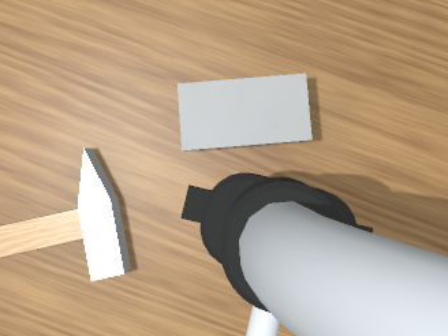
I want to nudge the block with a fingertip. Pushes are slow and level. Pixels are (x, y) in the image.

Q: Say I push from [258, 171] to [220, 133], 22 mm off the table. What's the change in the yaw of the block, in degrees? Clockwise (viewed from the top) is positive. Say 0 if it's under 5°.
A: 20
